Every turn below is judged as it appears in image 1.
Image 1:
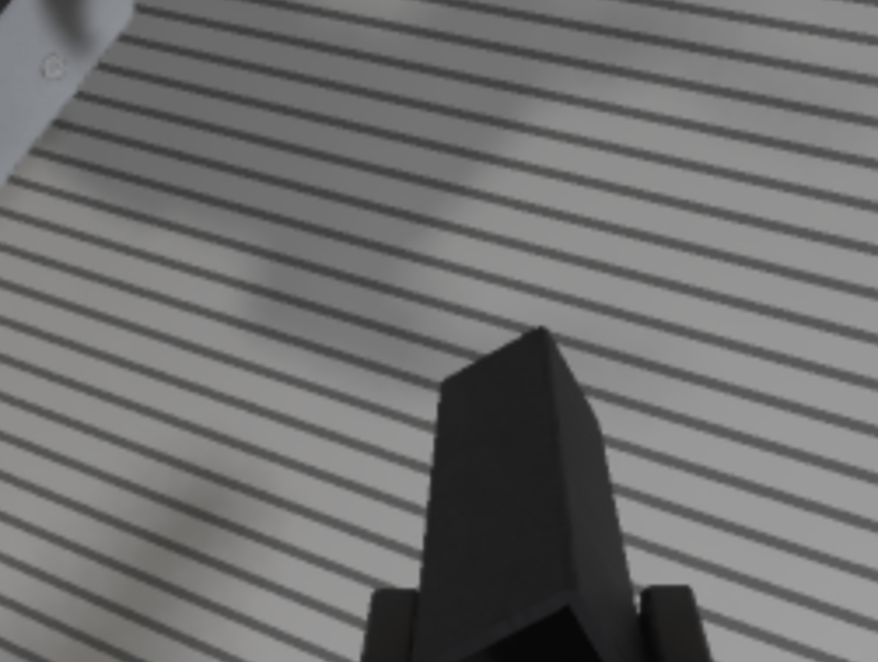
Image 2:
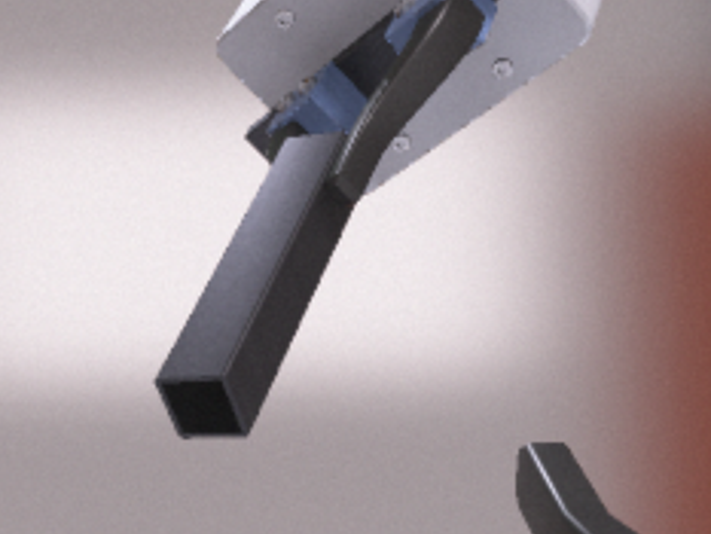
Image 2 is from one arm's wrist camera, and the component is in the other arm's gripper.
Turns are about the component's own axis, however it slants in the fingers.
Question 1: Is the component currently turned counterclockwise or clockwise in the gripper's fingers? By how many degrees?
29° counterclockwise
